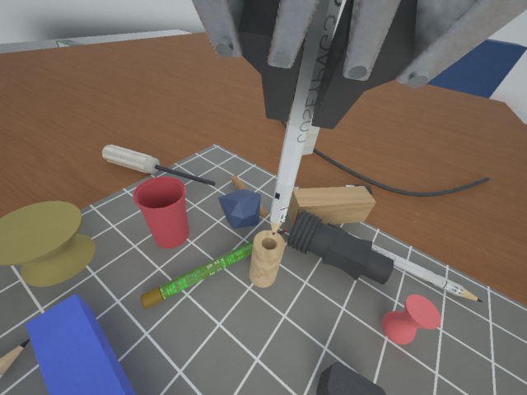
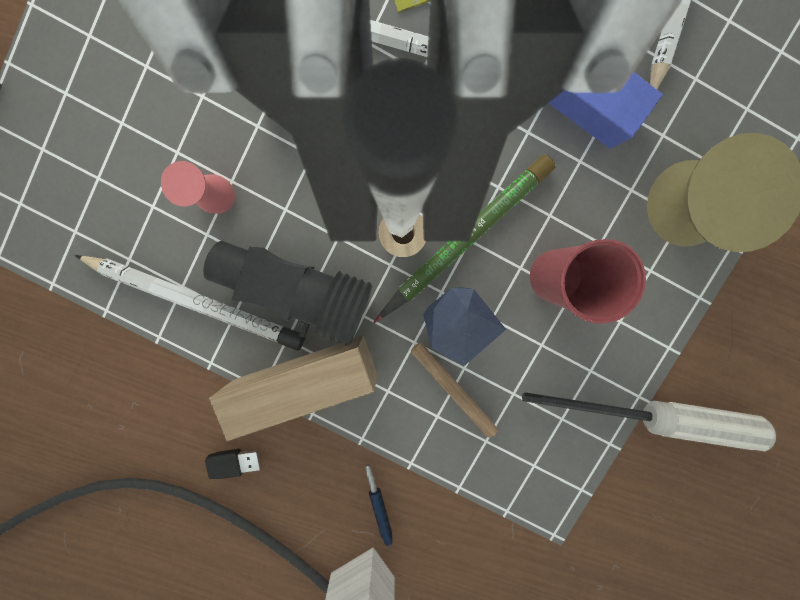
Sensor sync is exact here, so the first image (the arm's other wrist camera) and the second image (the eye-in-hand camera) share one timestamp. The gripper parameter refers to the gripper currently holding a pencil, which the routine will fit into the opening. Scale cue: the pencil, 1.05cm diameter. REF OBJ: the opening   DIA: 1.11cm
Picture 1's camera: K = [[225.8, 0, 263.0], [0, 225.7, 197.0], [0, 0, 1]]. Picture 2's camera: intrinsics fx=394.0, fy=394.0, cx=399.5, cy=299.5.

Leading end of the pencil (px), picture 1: (273, 234)
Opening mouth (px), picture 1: (269, 242)
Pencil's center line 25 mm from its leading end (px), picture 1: (278, 209)
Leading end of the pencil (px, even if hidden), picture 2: (400, 227)
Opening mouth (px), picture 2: (403, 232)
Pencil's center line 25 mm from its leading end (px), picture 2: (400, 223)
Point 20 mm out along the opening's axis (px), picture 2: (403, 229)
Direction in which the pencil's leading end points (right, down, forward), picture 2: [0.00, -0.11, 0.99]
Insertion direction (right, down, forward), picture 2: [0.00, -0.11, 0.99]
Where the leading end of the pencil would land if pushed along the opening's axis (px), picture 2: (400, 229)
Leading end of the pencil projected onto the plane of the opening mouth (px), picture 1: (271, 244)
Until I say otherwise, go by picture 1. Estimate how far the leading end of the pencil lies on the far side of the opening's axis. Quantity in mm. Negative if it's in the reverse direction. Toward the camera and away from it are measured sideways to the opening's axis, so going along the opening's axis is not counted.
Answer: -1
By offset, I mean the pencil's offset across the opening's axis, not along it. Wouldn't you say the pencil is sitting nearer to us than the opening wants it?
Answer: Yes
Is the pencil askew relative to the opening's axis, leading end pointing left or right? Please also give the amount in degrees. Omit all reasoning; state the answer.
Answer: 0°
